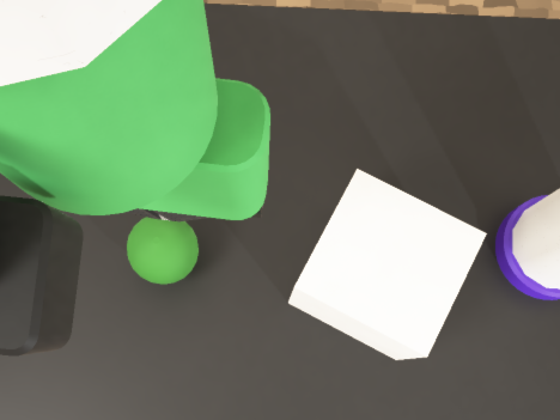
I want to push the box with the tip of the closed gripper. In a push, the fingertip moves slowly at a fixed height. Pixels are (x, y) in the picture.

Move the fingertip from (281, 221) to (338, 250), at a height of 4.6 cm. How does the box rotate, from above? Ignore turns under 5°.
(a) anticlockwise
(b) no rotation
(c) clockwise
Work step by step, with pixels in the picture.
In the picture, it goes mostly right.
The center of mass is at (378, 271).
The push's line passes through the center of mass.
Pushing right, through the center of mass, slides it with almost no turn.
Answer: b
